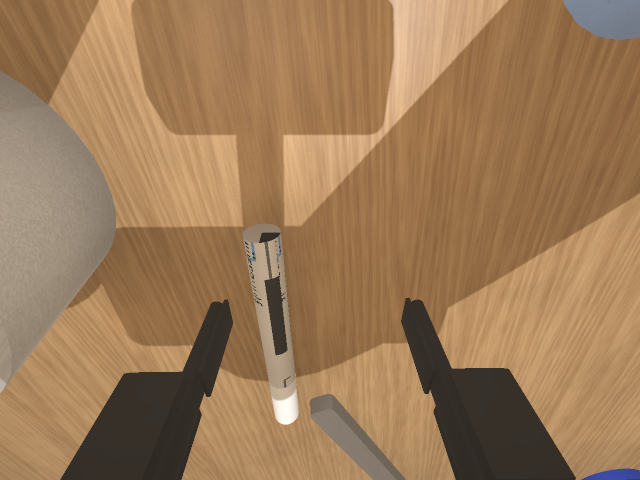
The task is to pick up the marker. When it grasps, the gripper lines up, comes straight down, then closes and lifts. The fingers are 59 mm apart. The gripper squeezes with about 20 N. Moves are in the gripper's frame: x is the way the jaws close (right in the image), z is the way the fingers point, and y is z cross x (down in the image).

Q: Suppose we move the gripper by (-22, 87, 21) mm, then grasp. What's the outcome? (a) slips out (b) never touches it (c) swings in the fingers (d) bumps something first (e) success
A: b

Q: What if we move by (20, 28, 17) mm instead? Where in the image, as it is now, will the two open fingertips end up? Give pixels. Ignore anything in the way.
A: (295, 327) and (428, 326)
